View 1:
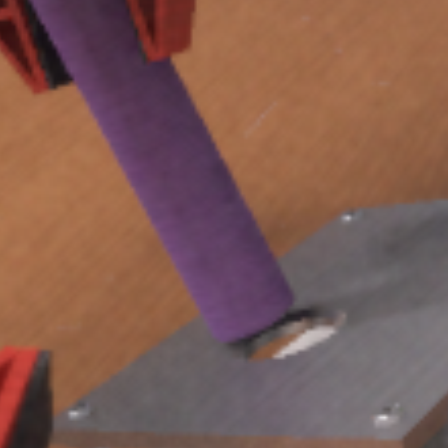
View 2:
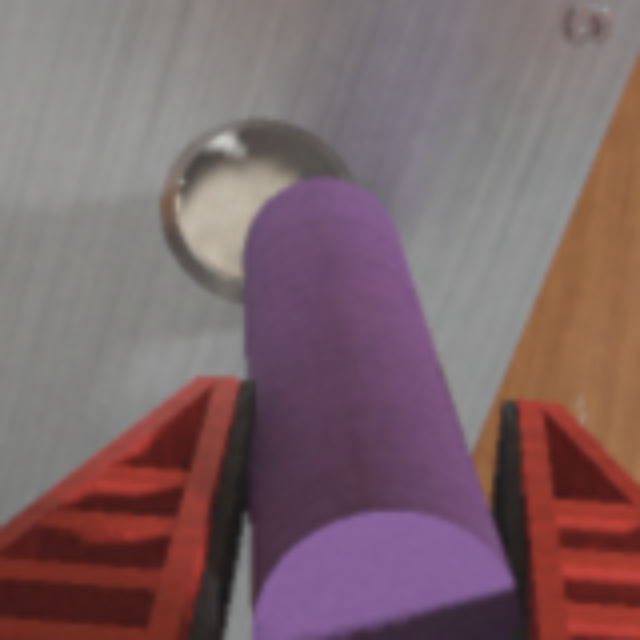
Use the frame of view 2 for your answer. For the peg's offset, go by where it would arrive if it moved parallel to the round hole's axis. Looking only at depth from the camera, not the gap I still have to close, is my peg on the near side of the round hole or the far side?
It's on the far side.

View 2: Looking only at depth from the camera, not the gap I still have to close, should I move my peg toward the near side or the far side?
Toward the near side.

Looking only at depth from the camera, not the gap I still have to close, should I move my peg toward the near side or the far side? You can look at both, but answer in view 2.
Toward the near side.

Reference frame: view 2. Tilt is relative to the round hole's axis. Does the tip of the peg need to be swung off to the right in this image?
Yes.

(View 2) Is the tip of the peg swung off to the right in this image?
No.

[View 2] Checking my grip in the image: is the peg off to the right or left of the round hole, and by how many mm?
Right, 6.9 mm

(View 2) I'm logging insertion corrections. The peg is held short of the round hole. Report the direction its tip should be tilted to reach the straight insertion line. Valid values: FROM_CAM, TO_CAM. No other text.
TO_CAM
